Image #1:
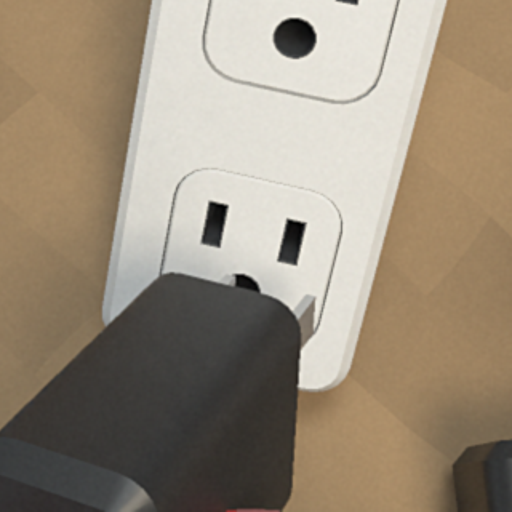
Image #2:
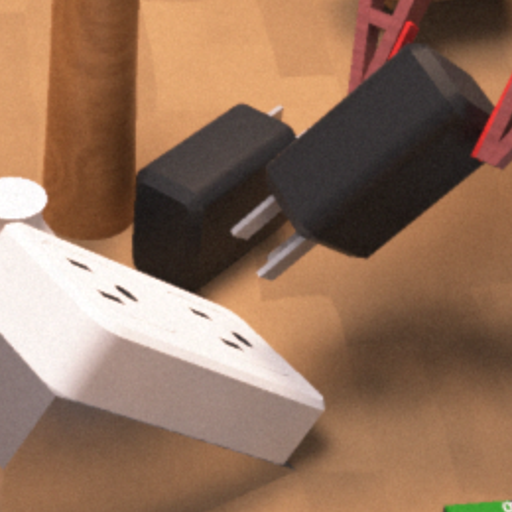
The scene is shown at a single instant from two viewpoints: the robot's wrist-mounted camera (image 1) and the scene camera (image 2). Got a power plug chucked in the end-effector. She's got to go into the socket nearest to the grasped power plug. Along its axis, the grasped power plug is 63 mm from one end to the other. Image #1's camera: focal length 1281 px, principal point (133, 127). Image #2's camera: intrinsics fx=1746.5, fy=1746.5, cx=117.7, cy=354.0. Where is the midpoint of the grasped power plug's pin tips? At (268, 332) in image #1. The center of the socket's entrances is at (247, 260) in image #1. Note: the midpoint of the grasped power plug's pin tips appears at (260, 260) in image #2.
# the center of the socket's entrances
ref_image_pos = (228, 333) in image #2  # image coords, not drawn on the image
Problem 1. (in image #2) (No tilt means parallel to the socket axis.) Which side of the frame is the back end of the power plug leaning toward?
Right
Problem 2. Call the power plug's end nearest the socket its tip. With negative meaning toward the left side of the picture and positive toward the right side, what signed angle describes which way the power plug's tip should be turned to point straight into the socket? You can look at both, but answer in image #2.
+14°
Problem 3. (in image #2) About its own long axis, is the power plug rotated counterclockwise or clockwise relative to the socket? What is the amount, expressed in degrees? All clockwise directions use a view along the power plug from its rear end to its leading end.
9° counterclockwise
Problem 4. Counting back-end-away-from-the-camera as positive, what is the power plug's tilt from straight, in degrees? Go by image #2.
-8 degrees
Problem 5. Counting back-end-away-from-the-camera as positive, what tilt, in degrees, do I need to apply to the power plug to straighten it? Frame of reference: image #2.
8 degrees
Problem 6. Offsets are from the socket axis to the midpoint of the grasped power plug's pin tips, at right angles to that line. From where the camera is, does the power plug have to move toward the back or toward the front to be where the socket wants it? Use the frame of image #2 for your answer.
front
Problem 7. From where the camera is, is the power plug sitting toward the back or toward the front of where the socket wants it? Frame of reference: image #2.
back
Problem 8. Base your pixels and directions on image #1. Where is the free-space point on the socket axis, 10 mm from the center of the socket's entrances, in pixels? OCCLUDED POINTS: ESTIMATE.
(239, 290)
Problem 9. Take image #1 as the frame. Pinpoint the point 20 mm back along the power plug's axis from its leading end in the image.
(214, 400)
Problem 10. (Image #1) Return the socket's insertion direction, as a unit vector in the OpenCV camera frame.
[0.20, -0.38, 0.90]
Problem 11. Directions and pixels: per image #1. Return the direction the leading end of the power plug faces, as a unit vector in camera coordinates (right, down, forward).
[0.46, -0.34, 0.82]
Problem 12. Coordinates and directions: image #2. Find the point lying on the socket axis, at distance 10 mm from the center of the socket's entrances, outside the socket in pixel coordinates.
(252, 300)
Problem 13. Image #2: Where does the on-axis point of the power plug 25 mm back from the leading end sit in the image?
(340, 193)
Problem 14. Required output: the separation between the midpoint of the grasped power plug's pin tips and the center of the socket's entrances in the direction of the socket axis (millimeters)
18.2
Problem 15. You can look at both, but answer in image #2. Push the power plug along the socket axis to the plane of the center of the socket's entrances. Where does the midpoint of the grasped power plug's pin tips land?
(216, 321)
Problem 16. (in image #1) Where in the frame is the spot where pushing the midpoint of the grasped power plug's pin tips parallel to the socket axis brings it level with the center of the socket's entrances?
(280, 273)
